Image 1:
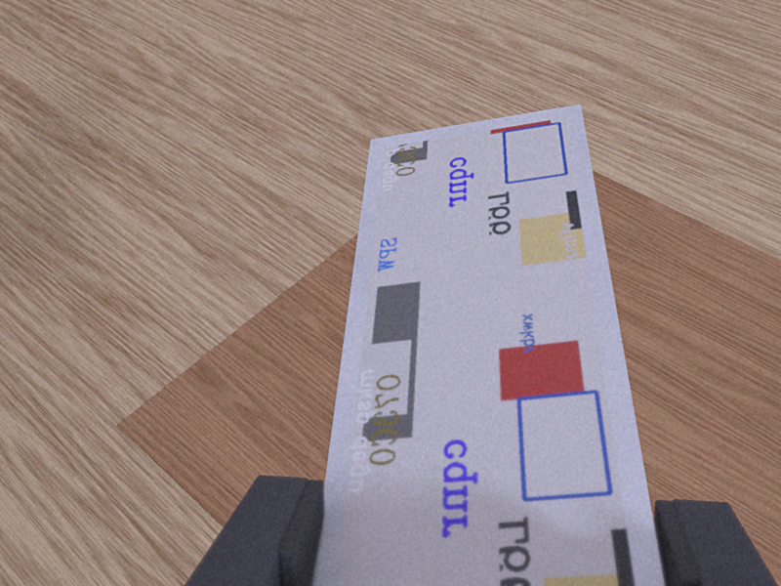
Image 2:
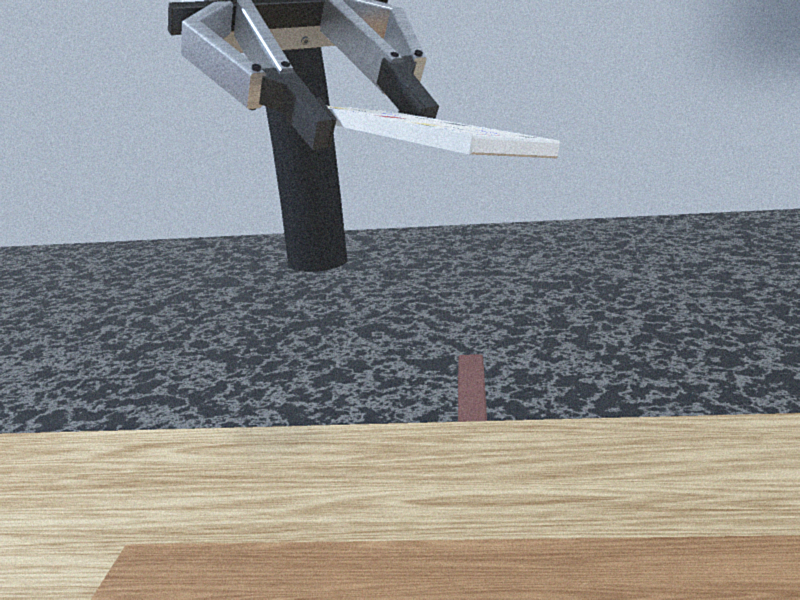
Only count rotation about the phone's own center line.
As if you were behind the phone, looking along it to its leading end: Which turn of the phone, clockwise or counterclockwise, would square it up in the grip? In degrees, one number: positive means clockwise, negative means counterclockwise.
10
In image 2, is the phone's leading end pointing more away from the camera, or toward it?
toward
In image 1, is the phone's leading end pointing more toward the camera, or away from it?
away
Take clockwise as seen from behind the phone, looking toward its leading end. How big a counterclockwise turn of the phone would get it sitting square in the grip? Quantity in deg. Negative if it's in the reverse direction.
-10
